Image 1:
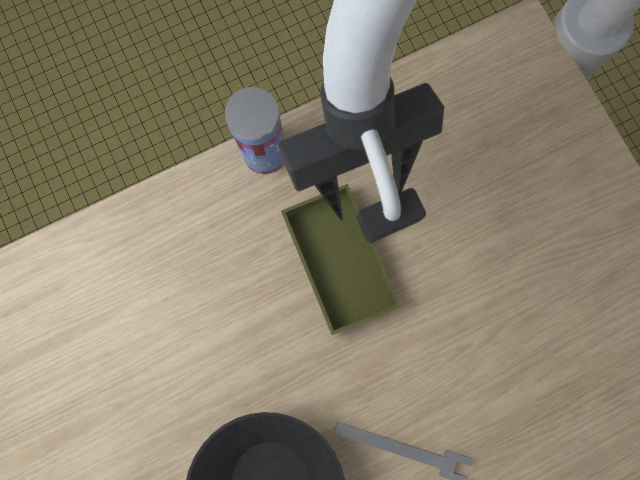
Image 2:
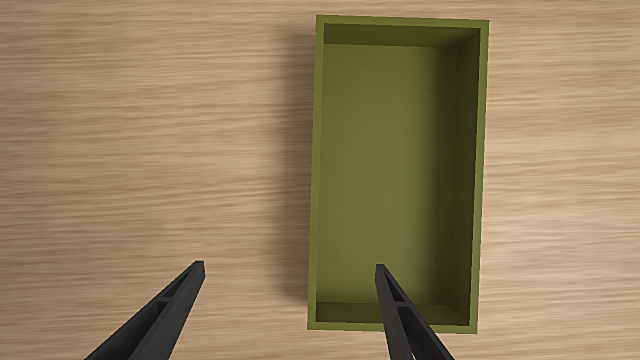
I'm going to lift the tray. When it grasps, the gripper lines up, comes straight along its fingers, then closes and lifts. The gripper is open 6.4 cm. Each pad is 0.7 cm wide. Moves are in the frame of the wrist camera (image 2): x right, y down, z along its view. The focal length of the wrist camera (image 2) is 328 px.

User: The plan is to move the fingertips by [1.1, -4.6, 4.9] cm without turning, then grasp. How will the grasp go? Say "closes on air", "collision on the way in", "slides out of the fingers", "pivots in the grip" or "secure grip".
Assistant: secure grip

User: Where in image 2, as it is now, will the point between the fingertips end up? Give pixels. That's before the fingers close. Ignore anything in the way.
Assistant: [318, 157]

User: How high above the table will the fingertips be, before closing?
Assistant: 1.7 cm

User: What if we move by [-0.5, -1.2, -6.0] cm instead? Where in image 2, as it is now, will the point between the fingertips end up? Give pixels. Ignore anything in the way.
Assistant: [237, 292]

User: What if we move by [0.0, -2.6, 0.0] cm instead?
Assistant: [290, 200]

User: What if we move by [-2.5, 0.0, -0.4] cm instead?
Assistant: [219, 273]

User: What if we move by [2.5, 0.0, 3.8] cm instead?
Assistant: [347, 248]

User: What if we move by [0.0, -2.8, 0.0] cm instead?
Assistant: [290, 196]

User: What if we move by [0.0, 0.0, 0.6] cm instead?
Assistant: [291, 266]

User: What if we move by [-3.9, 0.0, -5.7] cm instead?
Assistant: [66, 349]
